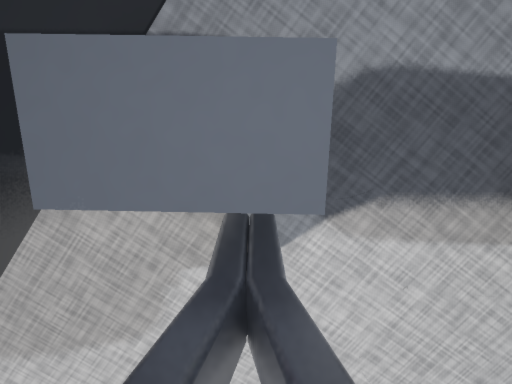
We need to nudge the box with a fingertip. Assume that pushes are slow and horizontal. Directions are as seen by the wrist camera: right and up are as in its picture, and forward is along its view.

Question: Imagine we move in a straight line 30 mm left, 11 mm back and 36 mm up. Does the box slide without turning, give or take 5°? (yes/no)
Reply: no

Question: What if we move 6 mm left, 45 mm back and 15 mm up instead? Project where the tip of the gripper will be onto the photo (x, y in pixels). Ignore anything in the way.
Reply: (216, 201)
